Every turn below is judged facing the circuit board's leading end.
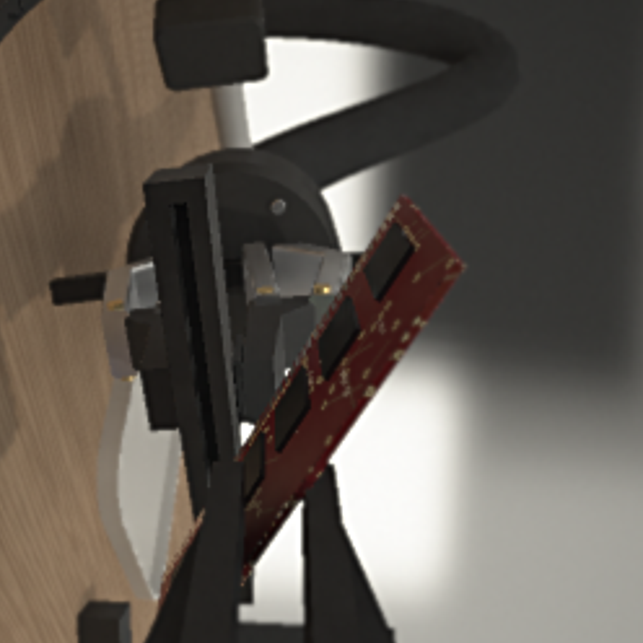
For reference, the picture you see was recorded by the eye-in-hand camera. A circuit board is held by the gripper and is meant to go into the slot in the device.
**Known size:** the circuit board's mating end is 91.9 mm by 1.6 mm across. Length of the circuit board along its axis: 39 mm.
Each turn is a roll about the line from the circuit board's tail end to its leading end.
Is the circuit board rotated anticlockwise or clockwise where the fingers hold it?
anticlockwise
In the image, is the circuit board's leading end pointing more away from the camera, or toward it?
away
